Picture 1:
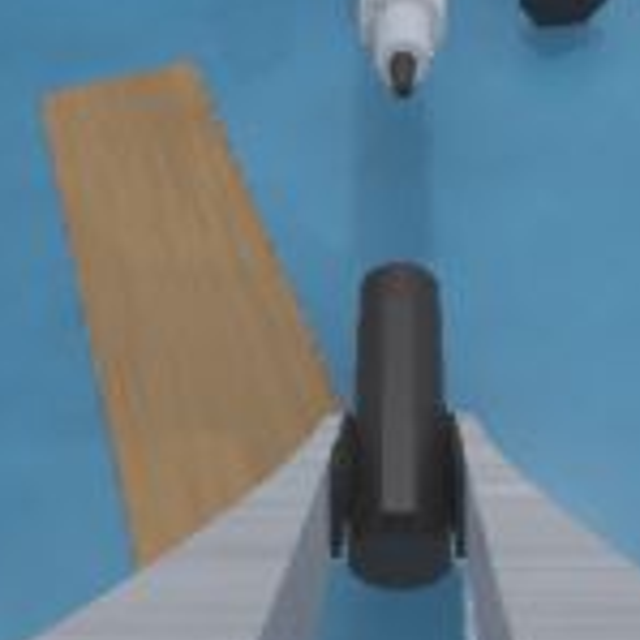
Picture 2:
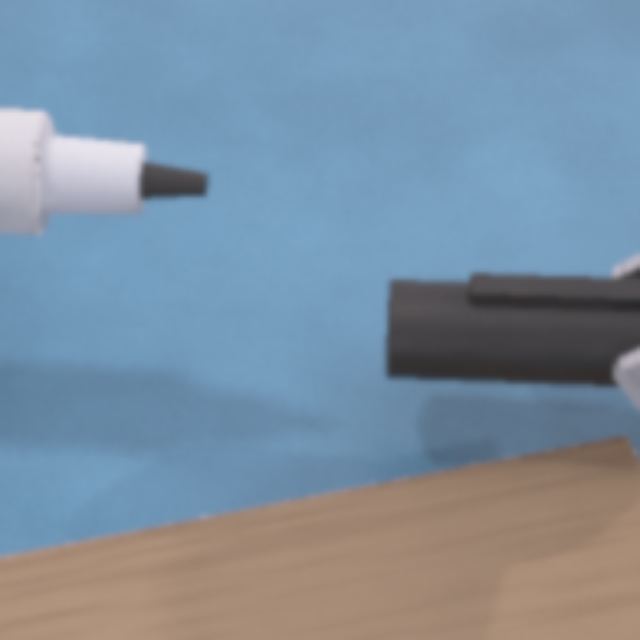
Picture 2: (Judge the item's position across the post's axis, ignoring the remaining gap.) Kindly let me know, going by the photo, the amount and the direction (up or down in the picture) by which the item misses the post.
Down, 19 mm
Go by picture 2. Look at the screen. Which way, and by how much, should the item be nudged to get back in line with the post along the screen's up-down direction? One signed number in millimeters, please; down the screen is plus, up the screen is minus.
-19 mm
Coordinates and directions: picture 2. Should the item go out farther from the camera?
No
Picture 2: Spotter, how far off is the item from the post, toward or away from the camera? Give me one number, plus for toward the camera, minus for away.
-15 mm
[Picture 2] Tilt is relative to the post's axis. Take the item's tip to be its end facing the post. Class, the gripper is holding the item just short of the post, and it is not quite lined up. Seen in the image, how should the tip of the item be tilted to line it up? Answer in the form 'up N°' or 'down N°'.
up 2°
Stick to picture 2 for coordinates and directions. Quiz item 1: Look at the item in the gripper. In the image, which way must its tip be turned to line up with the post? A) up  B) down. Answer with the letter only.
A
